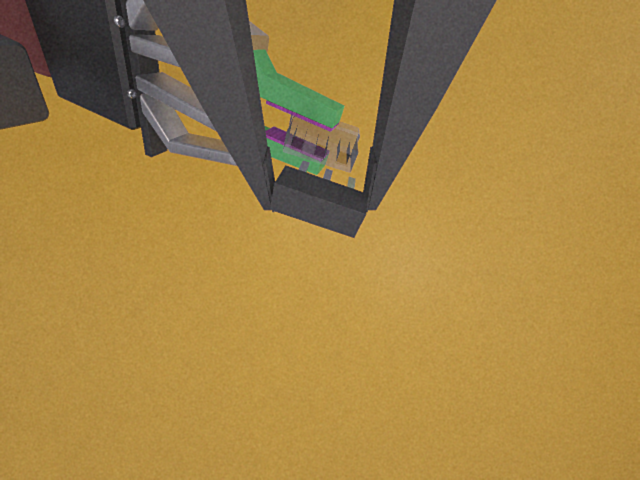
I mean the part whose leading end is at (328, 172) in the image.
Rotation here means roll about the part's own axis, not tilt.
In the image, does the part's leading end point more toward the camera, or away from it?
Away

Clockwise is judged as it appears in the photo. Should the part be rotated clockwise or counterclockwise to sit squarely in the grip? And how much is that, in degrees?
16 deg counterclockwise

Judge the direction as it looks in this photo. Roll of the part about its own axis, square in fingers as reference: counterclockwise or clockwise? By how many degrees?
16 deg clockwise
